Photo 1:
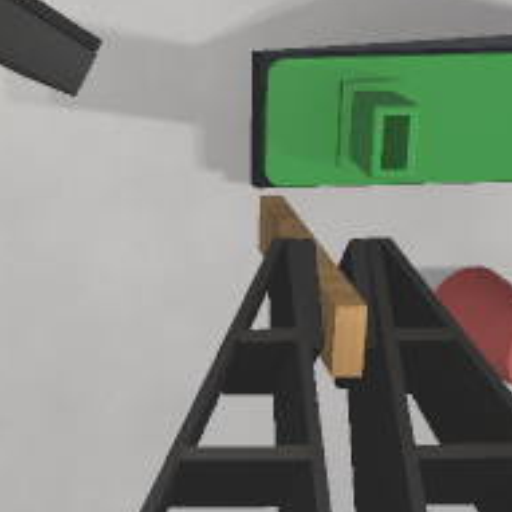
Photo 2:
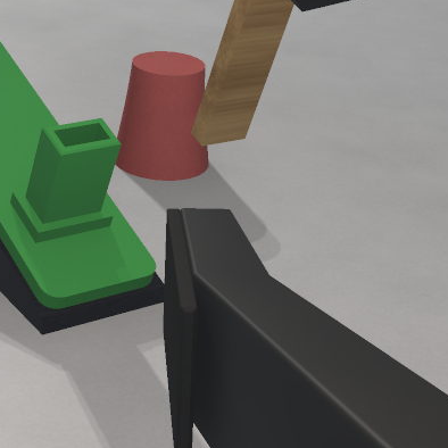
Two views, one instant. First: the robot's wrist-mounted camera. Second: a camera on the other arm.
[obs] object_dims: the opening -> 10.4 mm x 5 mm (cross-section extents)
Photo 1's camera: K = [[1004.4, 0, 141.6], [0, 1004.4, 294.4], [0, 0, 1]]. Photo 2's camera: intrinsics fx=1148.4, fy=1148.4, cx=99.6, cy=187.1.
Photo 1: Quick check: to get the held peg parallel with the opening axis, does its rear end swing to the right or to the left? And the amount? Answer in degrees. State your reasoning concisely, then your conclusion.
Tip at (270, 221)
50 mm back along its center line: (341, 329)
If it were straight, that would be at (327, 329)
The difference has a component of 13.6 px to the right
At about 7.96 px/mm, that's 13.6 / 7.96 = 1.7 mm
Its rear end leans asin(1.7 / 50) = 2° that way, so its tip points to the left
Answer: 2° left

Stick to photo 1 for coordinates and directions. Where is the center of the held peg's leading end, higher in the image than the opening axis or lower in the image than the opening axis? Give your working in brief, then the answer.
Tip at (270, 221), opening at (395, 143)
Gap along the axis ≈ 20.0 mm
Pushed straight in, it lands at (254, 193)
Its miss has a component of 50.1 px toward the bottom of the picture
Scale that way ≈ 5.21 px/mm
Offset = 50.1 / 5.21 = 9.6 mm
Answer: Lower

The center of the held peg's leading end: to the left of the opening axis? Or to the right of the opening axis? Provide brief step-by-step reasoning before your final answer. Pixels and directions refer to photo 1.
Tip at (270, 221), opening at (395, 143)
Gap along the axis ≈ 20.0 mm
Pushed straight in, it lands at (254, 193)
Its miss has a component of 137.0 px to the left
Scale that way ≈ 5.26 px/mm
Offset = 137.0 / 5.26 = 26.0 mm
Answer: Left
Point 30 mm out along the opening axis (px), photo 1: (444, 179)
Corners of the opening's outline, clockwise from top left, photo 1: (383, 115), (410, 114), (406, 170), (380, 170)
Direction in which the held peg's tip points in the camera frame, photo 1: [-0.06, -0.34, 0.94]
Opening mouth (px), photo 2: (82, 134)
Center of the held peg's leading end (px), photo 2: (218, 135)
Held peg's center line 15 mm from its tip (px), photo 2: (242, 66)
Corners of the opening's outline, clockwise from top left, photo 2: (53, 130), (99, 122), (110, 138), (64, 147)
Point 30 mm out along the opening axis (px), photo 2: (116, 8)
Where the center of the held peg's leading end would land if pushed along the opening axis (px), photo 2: (187, 216)

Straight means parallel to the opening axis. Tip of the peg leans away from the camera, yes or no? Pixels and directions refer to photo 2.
No

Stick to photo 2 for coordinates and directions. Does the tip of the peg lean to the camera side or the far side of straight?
It leans to the camera side, by 2°.
